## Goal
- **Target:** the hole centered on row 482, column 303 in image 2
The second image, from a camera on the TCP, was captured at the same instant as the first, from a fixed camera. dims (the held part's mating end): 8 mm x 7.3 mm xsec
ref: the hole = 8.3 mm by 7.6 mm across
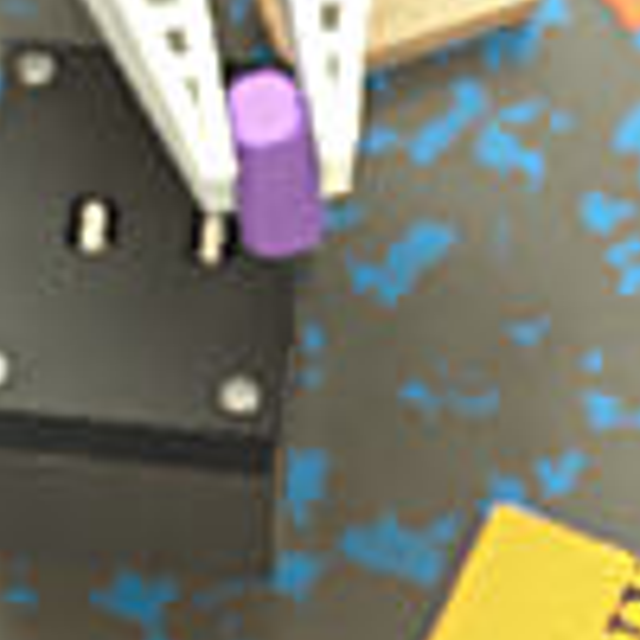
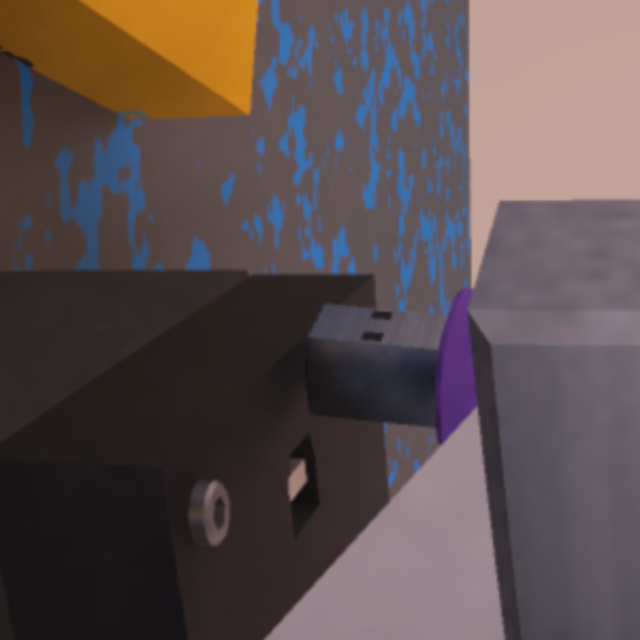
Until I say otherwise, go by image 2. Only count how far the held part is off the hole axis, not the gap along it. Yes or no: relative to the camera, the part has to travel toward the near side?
No

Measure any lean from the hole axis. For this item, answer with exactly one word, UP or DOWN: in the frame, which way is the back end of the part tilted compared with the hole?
DOWN

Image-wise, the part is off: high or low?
High
